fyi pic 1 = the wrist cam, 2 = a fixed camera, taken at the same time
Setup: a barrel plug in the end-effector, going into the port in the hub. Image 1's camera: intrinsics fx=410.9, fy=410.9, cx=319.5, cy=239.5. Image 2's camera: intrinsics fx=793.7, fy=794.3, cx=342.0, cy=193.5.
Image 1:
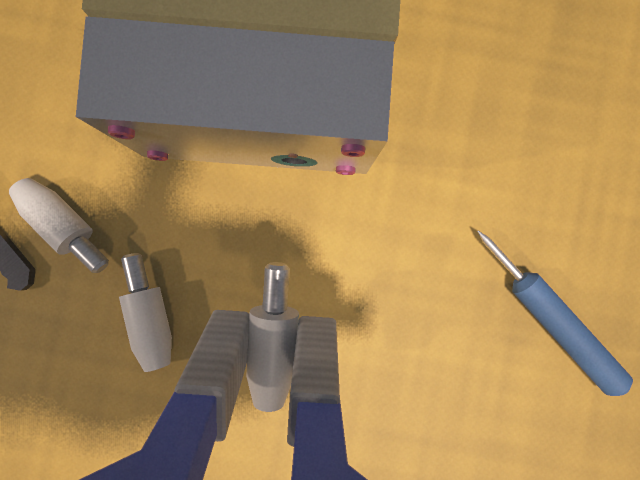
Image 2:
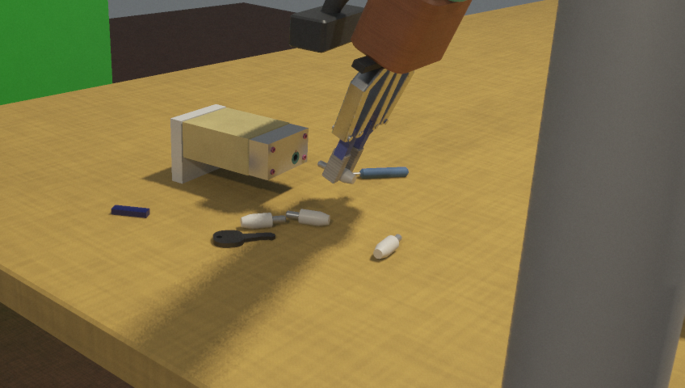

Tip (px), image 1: (277, 263)
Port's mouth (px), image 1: (294, 161)
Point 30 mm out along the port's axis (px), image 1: (283, 294)
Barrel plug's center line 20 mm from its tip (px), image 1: (272, 350)
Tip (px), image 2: (318, 163)
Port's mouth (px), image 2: (295, 157)
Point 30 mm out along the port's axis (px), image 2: (327, 166)
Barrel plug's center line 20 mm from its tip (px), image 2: (340, 173)
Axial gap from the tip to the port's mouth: 2.34 cm
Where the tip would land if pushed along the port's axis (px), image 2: (294, 156)
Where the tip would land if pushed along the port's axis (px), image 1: (285, 158)

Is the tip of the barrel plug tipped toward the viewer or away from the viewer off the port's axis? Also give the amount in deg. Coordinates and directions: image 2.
Toward, 4°

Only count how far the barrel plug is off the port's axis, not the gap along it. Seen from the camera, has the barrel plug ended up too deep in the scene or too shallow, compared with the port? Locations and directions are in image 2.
Too shallow

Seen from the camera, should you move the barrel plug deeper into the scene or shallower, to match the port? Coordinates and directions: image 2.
Deeper

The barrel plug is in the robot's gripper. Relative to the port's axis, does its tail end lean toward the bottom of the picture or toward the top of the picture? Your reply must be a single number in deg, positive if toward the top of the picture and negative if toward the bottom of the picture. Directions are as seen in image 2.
-10

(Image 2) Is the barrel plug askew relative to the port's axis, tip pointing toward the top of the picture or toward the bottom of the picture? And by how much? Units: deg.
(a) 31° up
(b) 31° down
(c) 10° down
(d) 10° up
d
